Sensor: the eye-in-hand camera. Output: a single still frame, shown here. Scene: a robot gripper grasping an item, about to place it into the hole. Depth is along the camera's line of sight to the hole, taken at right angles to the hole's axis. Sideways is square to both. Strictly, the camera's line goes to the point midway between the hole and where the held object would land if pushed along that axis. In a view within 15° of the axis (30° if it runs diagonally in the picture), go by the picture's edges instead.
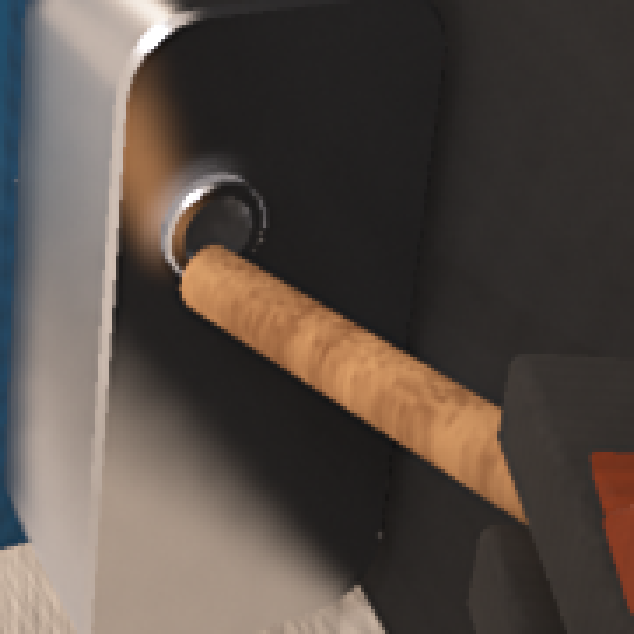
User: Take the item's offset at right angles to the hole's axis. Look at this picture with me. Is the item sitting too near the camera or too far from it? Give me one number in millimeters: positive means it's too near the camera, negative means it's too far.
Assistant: -2.0 mm

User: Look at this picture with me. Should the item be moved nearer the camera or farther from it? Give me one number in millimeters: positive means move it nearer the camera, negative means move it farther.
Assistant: +2.0 mm

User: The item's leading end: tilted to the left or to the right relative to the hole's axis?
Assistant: left

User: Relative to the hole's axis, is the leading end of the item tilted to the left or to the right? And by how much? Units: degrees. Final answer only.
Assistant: 12 degrees left
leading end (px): (202, 274)
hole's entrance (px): (218, 232)
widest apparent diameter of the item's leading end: 56 px
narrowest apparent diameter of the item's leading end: 36 px
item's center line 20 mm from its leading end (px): (336, 356)
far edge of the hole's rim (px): (237, 254)

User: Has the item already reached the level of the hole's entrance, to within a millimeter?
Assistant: yes
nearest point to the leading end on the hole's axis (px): (221, 236)
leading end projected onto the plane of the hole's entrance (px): (199, 270)
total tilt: 14 degrees
